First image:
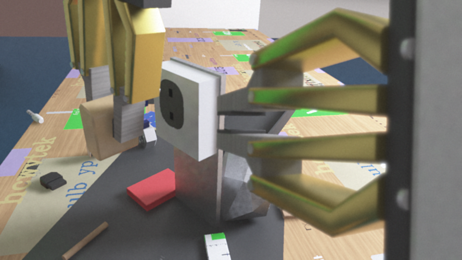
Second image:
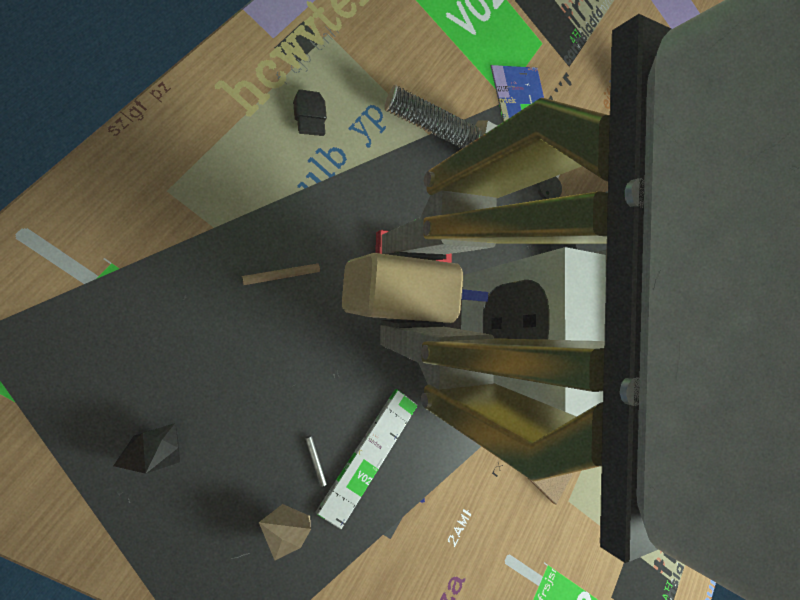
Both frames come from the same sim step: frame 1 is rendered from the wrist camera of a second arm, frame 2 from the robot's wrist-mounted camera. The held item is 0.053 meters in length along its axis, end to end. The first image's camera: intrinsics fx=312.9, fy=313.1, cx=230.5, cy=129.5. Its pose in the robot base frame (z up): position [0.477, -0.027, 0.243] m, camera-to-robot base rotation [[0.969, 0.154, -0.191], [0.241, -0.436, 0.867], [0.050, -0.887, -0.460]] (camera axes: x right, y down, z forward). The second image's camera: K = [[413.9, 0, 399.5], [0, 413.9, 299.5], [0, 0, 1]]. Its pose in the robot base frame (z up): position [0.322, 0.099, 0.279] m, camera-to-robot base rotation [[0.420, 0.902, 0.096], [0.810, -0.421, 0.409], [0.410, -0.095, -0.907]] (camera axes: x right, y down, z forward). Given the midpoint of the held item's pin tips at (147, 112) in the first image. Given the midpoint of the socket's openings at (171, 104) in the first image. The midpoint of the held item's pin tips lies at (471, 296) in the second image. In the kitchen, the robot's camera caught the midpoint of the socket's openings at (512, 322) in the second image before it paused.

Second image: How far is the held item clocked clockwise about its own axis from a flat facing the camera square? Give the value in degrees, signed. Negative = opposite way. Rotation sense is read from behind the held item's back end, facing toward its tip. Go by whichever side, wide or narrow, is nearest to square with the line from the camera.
-2
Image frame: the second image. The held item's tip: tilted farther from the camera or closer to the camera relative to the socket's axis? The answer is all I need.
closer
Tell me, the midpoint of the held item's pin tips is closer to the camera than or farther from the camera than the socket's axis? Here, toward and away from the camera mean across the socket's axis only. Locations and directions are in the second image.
farther
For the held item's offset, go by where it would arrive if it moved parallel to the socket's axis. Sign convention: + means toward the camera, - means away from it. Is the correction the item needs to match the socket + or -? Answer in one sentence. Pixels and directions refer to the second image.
The correction is +.
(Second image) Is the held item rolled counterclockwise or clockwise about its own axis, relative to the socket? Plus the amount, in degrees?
clockwise, 7 degrees
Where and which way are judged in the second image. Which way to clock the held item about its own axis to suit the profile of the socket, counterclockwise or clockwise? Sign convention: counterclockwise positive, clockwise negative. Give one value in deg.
7
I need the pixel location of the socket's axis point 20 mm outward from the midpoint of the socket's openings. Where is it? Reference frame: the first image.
(151, 110)
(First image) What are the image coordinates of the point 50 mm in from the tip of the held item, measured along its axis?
(92, 132)
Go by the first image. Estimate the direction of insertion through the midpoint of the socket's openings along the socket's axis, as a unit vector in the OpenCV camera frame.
[0.70, -0.30, 0.65]
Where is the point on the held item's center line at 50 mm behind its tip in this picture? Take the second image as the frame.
(361, 285)
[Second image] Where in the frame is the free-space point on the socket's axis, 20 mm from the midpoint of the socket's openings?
(473, 318)
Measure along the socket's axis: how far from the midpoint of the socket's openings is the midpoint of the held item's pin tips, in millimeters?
17.5 mm
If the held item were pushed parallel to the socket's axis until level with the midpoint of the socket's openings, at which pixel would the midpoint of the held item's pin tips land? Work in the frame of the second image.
(503, 300)
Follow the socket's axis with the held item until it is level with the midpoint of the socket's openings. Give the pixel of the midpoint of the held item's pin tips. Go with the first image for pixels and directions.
(164, 107)
